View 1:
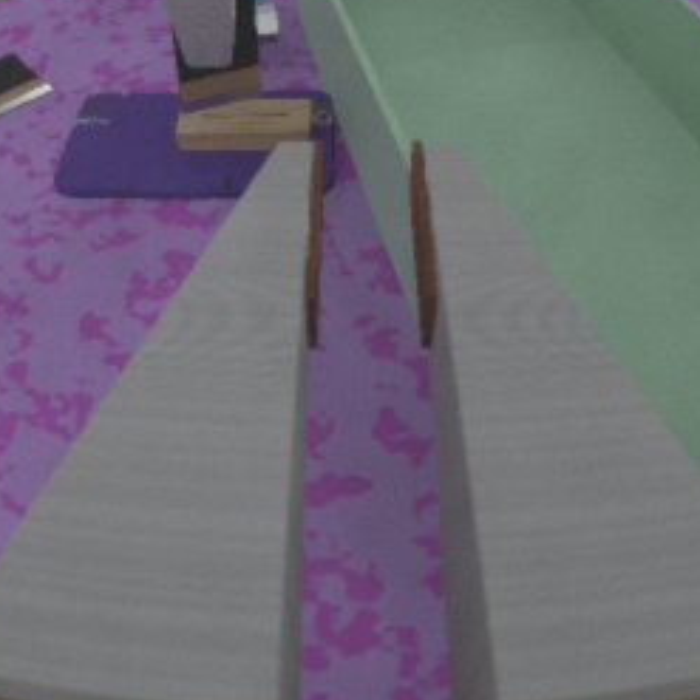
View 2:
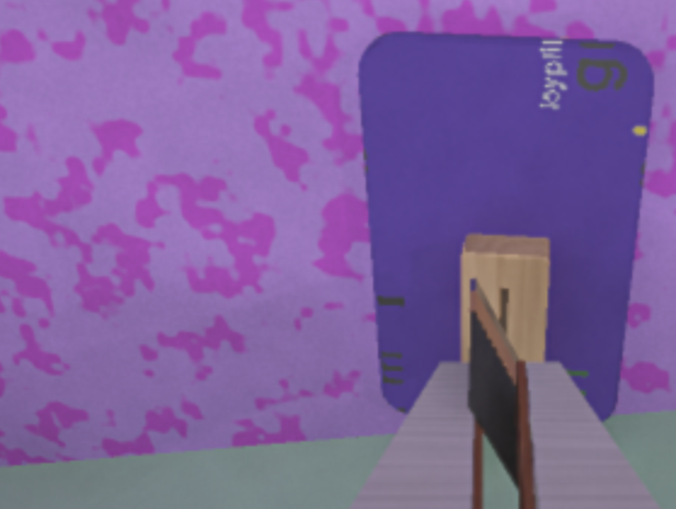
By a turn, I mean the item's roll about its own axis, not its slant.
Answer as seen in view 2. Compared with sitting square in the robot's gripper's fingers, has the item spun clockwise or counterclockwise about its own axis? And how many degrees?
Counterclockwise, 25°
